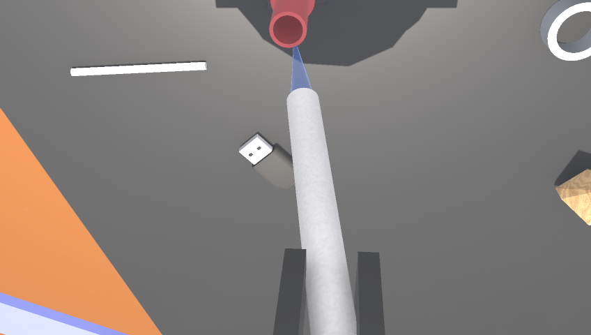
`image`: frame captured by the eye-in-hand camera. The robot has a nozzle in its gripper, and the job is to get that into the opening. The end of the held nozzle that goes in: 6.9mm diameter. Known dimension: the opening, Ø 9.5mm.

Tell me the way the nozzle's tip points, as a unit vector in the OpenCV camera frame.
[-0.08, -0.71, 0.70]

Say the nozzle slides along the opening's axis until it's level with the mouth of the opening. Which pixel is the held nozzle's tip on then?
x=295, y=46

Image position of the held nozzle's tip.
x=295, y=47

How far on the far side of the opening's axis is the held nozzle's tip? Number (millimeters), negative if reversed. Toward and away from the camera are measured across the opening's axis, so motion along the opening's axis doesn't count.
5.2

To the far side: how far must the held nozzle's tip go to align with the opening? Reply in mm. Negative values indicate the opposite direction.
-5.2

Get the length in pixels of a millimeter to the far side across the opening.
3.0

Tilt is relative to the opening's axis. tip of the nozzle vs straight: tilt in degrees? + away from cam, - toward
-9°

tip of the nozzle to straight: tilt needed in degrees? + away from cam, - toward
+9°

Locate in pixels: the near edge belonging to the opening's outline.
x=289, y=15

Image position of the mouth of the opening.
x=287, y=30

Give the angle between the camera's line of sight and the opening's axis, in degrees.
22°

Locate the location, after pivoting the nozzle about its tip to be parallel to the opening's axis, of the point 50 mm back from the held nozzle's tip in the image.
x=285, y=129

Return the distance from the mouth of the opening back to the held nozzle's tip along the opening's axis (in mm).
0.3 mm

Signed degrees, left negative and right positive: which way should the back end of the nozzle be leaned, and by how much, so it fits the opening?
-8°

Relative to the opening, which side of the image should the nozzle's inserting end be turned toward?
Right

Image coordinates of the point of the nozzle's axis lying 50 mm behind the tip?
x=310, y=155
